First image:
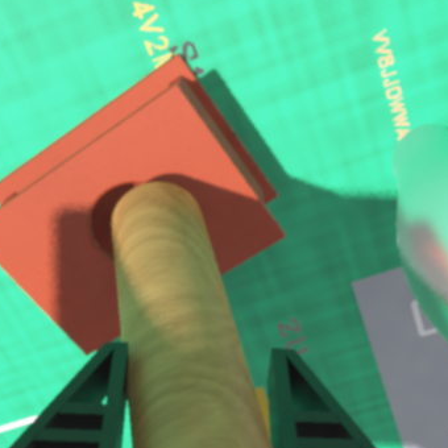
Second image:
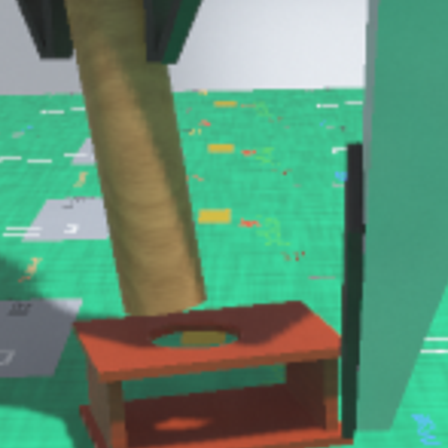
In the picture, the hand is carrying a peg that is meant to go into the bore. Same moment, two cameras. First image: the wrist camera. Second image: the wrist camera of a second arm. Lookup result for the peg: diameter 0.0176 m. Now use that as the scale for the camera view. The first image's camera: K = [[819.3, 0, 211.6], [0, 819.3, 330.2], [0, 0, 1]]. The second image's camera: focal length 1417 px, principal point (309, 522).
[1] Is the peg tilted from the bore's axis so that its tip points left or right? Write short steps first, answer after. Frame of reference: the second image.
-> Tip at (165, 304)
50 mm back along its center line: (120, 54)
If it were straight, that would be at (150, 53)
The difference has a component of 30.4 px left
At about 5.13 px/mm, that's 30.4 / 5.13 = 5.9 mm
Its back end leans asin(5.9 / 50) = 7° that way, so its tip points right
=> right
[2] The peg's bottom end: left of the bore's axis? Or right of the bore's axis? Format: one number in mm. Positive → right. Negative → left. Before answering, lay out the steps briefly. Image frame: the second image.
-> Tip at (165, 304), bore at (195, 334)
Gap along the axis ≈ 7.3 mm
Pushed straight in, it lands at (167, 338)
Its miss has a component of 27.9 px left
Scale that way ≈ 4.72 px/mm
Offset = 27.9 / 4.72 = 5.9 mm
=> -5.9
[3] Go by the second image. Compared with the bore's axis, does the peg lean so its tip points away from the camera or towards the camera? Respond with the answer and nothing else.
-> towards
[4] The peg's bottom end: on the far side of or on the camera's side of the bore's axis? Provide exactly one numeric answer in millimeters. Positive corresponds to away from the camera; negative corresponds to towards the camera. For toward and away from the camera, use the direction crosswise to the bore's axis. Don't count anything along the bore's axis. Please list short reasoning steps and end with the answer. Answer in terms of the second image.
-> The second image: tip at (165, 304), bore at (195, 334)
The first image: tip at (157, 224), bore at (137, 228)
Let g be the gap along the axis, d the offset away from the second image's camera, and s the offset to the right in the second image
s ≈ -5.9 mm
In the second image it looks 6.4 mm out along the axis: 0.96 g + 0.28 d = 6.4
In the first image it looks -1.3 mm out along the axis: 0.46 g + 0.74 d + 0.49 s = -1.3
Solving: g = 7.4 mm, d = -2.4 mm
=> -2.4
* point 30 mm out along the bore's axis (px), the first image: (127, 307)
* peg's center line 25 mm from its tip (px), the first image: (170, 290)
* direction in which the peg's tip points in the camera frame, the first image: [-0.14, -0.55, 0.82]
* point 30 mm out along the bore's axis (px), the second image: (188, 191)
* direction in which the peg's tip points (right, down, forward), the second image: [0.14, 0.92, 0.37]
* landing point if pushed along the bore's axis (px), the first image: (158, 207)
